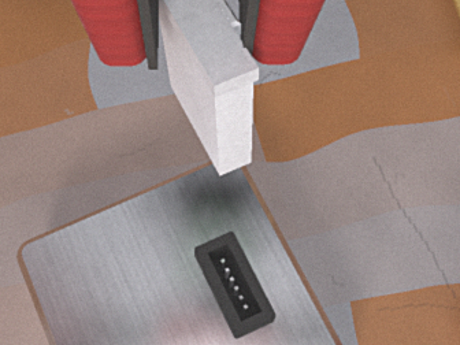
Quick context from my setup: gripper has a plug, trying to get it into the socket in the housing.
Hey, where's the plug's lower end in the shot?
[209, 124]
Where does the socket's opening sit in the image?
[234, 281]
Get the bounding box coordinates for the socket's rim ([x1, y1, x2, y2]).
[207, 243, 262, 321]
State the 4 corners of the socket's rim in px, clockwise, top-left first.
[207, 252], [227, 243], [262, 311], [241, 321]
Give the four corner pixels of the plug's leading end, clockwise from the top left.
[171, 87], [200, 75], [251, 163], [219, 176]
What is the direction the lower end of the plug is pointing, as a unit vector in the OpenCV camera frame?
[0.07, 0.39, 0.92]
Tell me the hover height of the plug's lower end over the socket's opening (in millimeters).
54.5
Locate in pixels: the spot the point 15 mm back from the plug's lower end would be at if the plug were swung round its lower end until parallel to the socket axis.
[208, 61]
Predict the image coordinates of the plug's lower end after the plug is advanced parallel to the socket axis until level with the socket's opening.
[213, 242]
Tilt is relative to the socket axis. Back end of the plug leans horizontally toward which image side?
Left
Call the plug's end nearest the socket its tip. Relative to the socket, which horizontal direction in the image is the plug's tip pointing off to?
Right
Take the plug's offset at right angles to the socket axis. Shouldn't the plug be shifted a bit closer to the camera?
Yes
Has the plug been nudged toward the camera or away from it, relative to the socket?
Away from it
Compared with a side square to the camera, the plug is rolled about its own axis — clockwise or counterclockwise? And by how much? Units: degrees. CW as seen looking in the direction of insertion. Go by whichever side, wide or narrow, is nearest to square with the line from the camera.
21° counterclockwise
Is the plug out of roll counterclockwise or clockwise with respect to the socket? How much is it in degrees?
0°
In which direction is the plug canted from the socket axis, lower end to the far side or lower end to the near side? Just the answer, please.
near side
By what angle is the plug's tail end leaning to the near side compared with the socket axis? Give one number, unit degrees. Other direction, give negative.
-5
